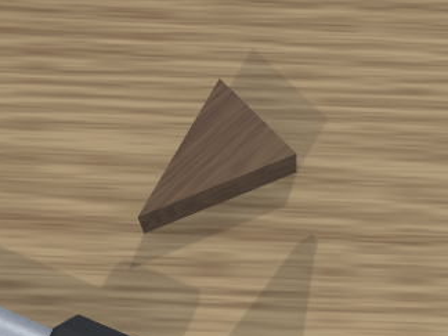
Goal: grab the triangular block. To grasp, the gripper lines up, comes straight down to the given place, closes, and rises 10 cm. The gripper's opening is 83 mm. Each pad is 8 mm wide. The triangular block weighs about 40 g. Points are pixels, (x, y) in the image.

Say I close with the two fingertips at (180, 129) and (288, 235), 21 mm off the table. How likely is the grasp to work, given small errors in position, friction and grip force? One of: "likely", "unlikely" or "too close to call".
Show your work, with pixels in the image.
Way in: clear.
The fingers overlap it by 5 mm from their tips.
Width at the pads: 37 mm
Once gripped, the pads press on it about 20° from head-on.
Weight: about 40 g
Center of mass: (220, 158), 6 mm horizontally from the middle of where it's gripped
The pads can hold that.
Answer: likely
